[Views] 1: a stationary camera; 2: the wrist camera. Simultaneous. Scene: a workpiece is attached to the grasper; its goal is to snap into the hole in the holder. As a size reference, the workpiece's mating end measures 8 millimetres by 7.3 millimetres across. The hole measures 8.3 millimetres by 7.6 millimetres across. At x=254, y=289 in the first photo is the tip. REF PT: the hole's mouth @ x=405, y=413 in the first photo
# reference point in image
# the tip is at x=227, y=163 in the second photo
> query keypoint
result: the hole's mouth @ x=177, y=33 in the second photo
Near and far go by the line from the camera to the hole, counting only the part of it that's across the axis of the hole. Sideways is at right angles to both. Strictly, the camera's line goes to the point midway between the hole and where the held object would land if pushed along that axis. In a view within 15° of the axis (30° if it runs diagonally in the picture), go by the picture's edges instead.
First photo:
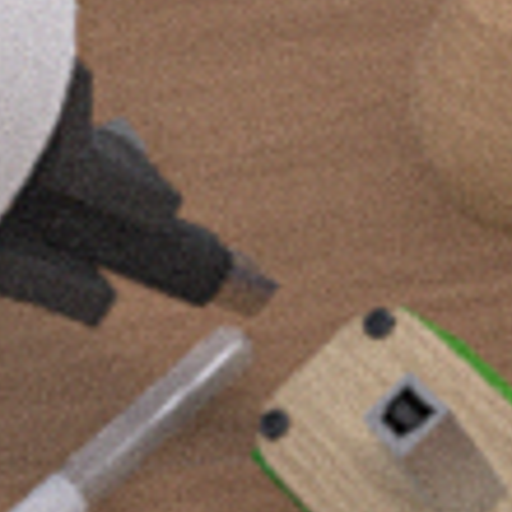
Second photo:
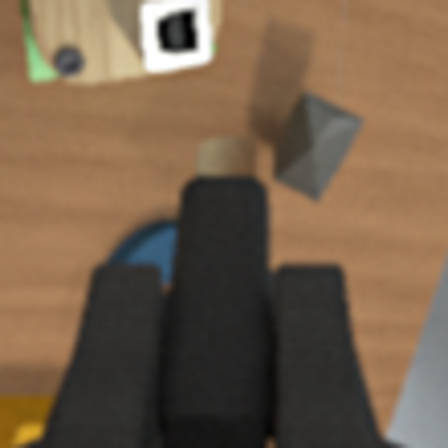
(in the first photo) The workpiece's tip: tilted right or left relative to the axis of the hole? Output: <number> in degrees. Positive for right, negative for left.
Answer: +20

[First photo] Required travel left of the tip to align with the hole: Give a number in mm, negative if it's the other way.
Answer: -7.5

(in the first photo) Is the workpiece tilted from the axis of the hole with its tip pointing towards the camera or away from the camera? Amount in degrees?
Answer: Away, 3 deg
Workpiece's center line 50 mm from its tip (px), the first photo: x=40, y=201
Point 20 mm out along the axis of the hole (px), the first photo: x=358, y=349
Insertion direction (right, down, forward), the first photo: [0.40, 0.68, 0.61]
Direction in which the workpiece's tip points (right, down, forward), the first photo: [0.63, 0.42, 0.66]
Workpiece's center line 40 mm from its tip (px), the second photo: x=217, y=366
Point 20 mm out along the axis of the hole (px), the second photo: x=214, y=75
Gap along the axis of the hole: 47.9 mm
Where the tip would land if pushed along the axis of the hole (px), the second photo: x=133, y=40
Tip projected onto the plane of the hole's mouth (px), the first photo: x=372, y=445
